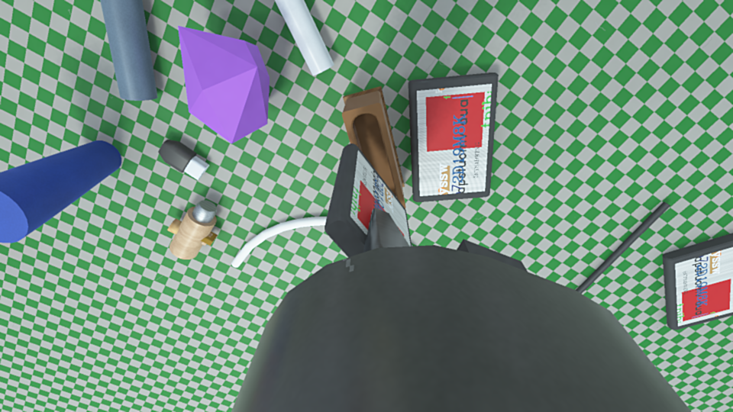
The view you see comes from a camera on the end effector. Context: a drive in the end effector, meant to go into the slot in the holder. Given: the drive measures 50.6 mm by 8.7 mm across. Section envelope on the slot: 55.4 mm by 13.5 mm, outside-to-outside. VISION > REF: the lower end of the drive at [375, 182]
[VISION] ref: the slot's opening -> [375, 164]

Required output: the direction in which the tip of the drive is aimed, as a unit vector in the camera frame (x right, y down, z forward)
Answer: [0.01, -0.47, 0.88]
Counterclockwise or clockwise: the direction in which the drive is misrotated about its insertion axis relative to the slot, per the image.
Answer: counterclockwise
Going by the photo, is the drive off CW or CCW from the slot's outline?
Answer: It's off 21° CCW.
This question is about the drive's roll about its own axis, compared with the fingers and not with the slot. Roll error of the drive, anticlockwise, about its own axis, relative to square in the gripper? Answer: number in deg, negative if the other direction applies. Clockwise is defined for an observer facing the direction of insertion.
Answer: -31
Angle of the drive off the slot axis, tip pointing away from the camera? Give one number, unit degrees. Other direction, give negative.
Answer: 0
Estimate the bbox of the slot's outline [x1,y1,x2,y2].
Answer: [352, 113, 396, 208]
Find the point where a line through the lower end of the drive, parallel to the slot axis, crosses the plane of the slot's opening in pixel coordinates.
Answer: [375, 176]
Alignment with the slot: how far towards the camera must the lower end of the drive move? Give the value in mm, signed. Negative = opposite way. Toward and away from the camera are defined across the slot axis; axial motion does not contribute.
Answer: 7
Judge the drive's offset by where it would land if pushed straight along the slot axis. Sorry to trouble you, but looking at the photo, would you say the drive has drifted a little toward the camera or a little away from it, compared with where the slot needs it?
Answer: away
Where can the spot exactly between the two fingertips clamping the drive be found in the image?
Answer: [372, 227]
